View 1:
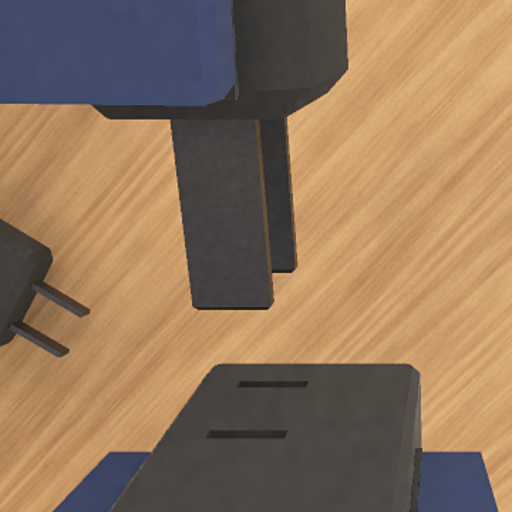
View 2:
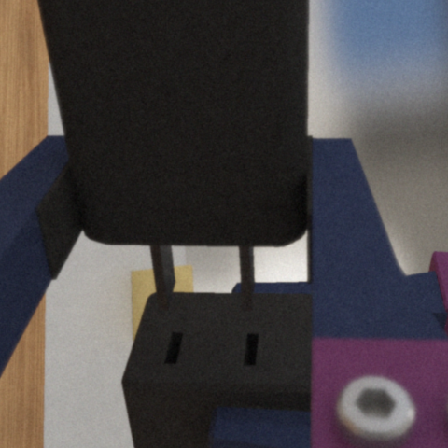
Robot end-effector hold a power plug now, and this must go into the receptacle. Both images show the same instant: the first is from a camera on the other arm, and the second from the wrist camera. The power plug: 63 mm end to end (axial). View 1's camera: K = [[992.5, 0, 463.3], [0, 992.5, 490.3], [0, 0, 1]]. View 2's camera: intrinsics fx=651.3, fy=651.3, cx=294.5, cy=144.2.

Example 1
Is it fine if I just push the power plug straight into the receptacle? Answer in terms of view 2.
Yes. It's lined up and straight, so slide it straight in.
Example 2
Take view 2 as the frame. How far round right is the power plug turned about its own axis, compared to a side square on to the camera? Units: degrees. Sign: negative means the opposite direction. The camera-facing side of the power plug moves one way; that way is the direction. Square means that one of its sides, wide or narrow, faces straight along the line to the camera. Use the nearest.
-11
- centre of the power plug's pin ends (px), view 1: (249, 289)
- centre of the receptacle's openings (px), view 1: (260, 407)
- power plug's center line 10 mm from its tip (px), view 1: (238, 168)
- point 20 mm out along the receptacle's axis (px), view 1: (239, 181)
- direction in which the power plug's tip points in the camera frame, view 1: [0.00, 0.90, 0.43]
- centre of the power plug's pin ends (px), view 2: (208, 297)
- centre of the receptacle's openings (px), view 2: (212, 348)
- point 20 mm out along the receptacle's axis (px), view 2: (204, 252)
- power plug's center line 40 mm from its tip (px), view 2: (187, 57)
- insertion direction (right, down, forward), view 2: [0.00, 0.87, 0.49]
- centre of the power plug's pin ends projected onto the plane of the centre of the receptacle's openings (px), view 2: (212, 348)
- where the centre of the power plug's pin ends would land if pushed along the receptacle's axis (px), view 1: (260, 407)
